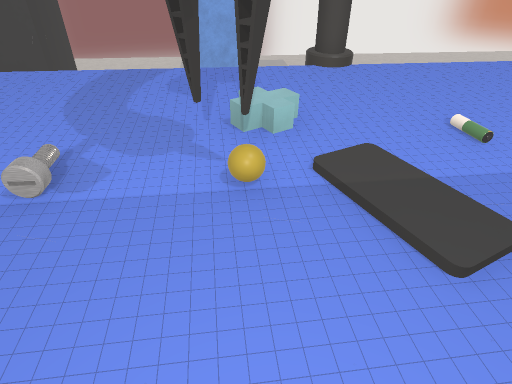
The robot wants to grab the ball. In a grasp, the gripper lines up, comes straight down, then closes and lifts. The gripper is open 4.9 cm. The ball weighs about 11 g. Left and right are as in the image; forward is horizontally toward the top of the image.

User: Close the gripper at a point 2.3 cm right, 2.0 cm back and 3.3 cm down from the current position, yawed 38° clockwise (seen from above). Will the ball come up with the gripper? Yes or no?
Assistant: No
